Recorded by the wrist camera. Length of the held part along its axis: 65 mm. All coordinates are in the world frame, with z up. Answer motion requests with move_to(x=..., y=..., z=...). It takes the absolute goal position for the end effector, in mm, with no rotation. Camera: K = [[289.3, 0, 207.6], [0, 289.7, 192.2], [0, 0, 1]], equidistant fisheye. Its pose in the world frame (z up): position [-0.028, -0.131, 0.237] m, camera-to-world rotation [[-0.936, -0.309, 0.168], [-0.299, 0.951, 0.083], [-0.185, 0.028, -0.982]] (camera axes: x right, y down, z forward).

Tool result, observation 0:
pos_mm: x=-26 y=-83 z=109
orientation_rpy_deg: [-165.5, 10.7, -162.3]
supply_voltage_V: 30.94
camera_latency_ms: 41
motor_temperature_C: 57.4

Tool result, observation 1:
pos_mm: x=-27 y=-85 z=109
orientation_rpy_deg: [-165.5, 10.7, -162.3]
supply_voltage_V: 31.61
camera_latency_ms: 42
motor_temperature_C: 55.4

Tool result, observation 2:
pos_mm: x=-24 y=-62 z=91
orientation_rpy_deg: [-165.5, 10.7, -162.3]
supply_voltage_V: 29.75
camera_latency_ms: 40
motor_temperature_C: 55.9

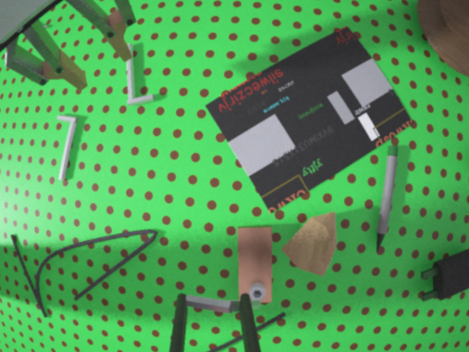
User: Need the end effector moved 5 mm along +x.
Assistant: move_to(x=-19, y=-62, z=91)
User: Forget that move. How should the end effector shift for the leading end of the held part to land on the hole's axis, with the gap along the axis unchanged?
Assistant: move_to(x=-24, y=-60, z=91)
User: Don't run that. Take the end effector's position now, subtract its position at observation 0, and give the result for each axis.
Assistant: x=2 y=21 z=-18
